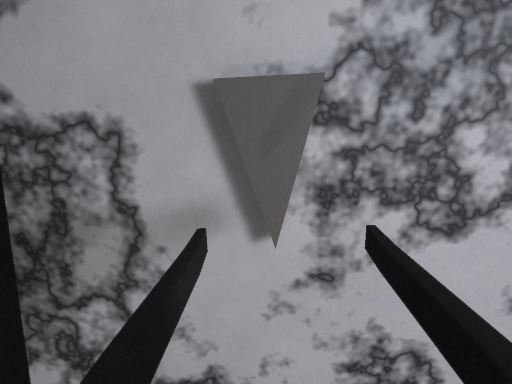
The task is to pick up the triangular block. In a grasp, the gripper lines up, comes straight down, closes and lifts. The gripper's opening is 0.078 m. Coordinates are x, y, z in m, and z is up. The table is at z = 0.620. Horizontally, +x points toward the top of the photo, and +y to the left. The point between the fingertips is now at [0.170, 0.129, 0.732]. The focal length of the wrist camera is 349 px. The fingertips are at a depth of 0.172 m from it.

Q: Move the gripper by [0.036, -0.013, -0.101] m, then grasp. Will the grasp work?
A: No

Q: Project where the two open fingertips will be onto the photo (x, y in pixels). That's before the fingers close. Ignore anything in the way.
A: [243, 137] and [348, 134]

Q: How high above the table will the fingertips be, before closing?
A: 0.011 m
